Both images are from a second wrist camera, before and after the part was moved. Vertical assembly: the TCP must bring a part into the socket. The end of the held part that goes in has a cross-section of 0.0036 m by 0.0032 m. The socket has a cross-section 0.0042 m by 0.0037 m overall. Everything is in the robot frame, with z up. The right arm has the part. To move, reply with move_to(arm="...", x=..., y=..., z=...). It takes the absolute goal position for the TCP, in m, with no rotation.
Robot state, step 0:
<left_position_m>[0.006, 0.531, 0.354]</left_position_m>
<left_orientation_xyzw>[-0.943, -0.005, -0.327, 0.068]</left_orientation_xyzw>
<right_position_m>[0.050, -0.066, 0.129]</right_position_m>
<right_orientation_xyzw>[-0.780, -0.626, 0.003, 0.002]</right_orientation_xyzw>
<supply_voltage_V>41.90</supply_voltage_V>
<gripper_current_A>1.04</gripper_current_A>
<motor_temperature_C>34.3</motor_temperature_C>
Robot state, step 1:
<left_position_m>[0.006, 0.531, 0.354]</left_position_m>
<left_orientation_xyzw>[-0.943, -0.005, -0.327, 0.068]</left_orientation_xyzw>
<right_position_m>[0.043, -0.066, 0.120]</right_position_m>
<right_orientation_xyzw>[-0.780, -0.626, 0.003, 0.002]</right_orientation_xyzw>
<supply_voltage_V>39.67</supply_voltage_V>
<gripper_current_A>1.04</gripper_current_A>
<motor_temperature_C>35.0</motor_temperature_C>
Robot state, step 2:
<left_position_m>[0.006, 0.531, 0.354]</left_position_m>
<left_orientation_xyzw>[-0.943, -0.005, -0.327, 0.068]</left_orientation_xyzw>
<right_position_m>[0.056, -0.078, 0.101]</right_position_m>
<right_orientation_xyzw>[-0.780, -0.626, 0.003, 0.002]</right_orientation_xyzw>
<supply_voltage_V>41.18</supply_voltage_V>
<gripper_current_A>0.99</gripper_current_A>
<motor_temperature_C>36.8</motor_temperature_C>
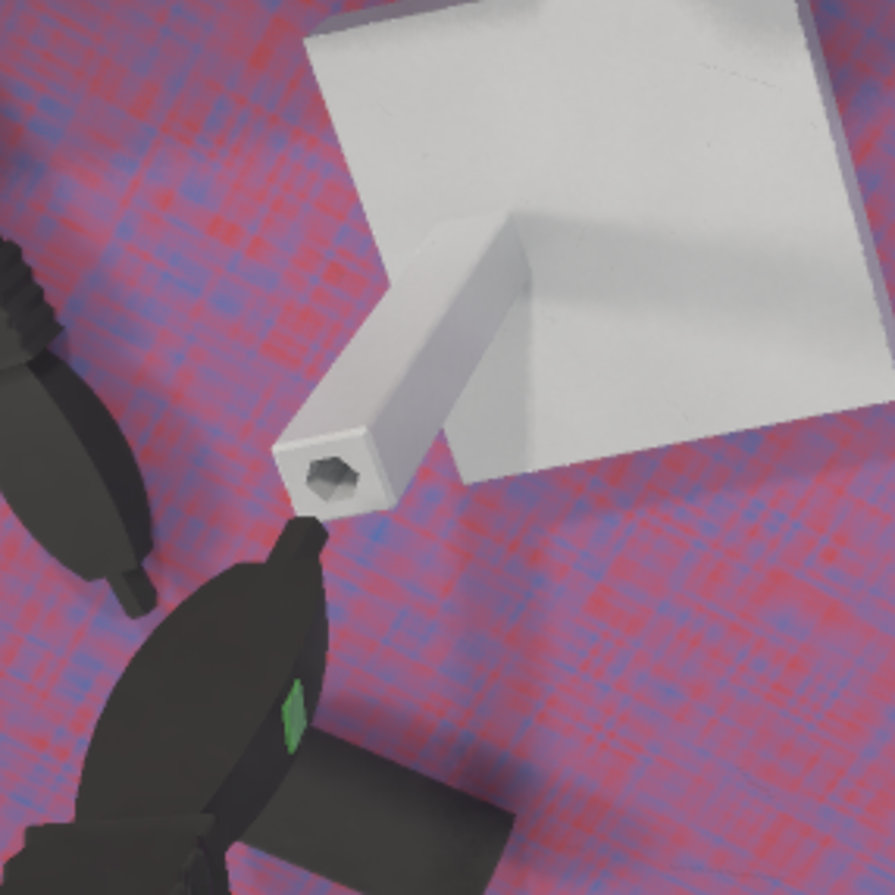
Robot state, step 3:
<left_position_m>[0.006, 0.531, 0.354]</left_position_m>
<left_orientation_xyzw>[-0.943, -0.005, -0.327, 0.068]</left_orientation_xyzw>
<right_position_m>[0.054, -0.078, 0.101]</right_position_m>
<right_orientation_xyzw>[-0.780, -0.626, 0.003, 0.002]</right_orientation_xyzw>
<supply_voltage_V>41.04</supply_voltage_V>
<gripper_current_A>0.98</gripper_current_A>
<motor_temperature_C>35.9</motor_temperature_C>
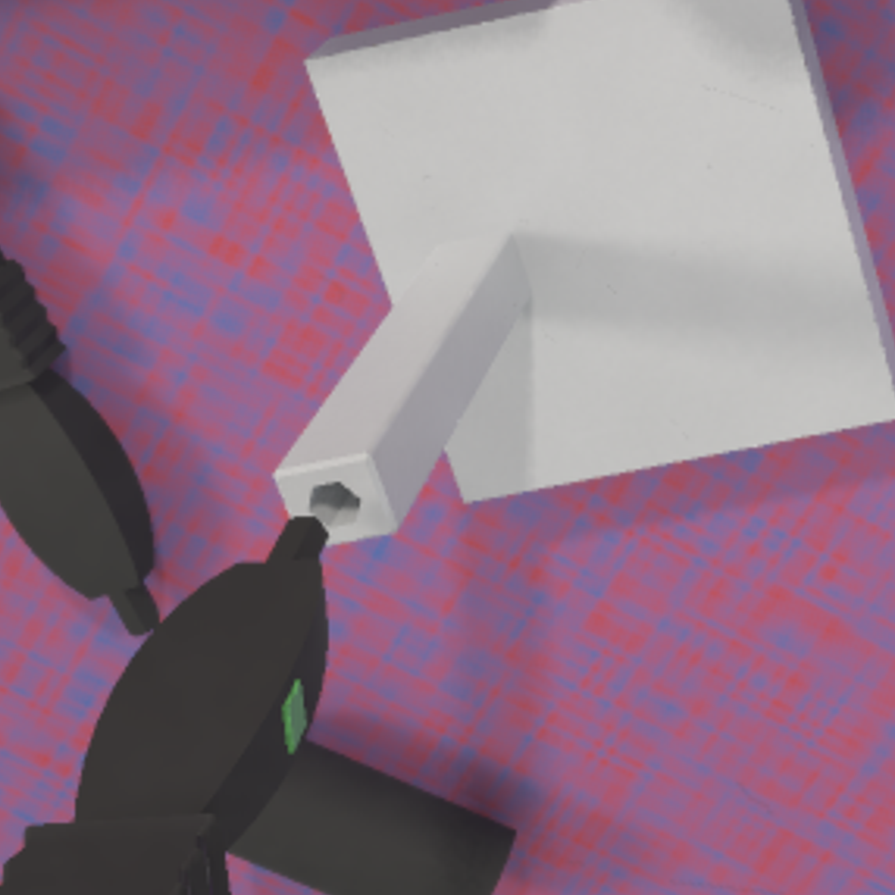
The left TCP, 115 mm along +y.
move_to(arm="left", x=0.006, y=0.646, z=0.354)
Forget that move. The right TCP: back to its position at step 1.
move_to(arm="right", x=0.043, y=-0.066, z=0.120)
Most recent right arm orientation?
[-0.780, -0.626, 0.003, 0.002]
